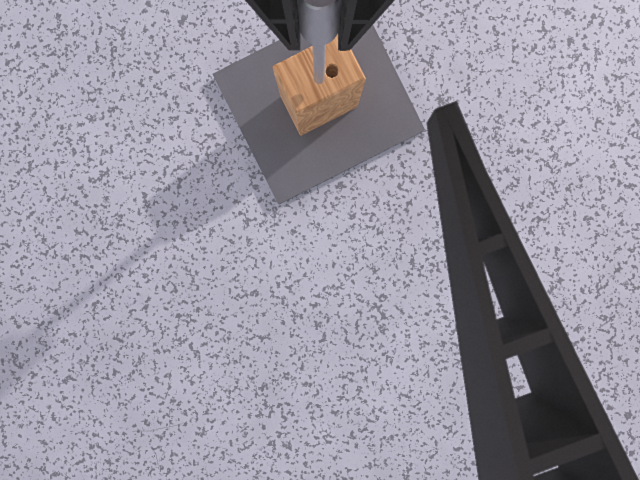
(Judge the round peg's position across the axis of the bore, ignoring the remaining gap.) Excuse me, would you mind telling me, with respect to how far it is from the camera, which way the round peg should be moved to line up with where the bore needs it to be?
Farther from the camera

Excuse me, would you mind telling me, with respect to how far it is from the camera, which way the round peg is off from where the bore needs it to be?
Too near the camera

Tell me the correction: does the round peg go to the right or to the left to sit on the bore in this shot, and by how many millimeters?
To the right, 5.2 millimeters

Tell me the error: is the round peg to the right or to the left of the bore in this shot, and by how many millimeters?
To the left, 5.2 millimeters
